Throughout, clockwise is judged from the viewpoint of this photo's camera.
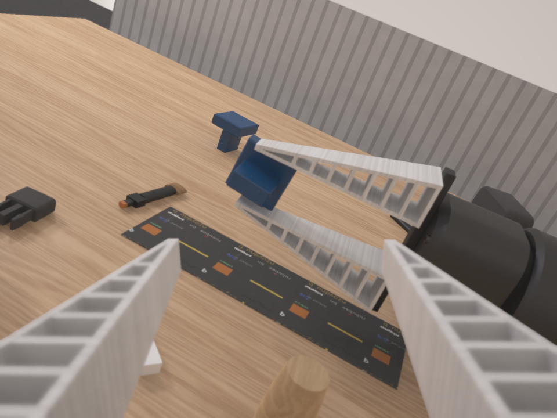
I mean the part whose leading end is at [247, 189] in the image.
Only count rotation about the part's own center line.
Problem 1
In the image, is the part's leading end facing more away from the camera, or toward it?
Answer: Toward
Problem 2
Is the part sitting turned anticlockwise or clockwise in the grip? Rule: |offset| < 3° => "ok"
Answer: Clockwise
